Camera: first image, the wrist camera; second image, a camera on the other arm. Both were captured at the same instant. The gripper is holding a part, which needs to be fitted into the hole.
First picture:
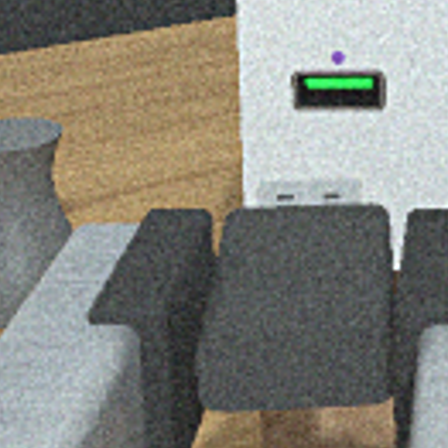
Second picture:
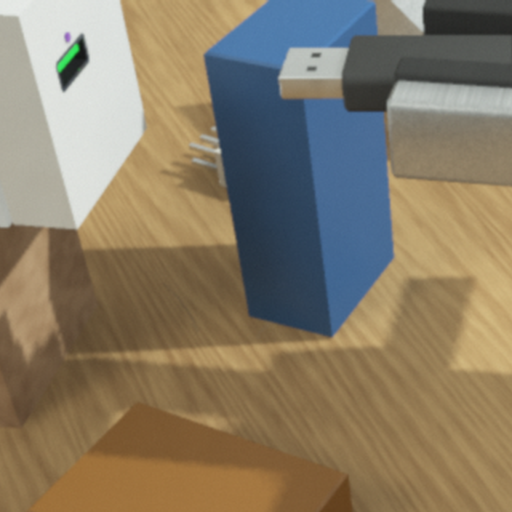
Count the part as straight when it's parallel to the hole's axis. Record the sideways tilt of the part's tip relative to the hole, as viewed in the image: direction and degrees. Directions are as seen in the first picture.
Left, 5°

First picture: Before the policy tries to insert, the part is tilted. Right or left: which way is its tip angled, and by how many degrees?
Left, 5 degrees

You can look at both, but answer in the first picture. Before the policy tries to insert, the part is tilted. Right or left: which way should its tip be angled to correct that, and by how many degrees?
Right, 5 degrees

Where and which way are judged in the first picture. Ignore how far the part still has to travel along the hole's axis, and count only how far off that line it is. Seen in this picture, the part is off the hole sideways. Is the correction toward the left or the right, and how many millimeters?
Toward the left, 0.9 mm

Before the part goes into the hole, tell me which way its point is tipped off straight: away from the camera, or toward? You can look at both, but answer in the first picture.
Away

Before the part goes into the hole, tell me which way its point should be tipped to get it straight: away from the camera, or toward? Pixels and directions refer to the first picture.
Toward

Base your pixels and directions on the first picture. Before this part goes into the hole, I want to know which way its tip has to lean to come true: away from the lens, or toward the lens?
Toward the lens
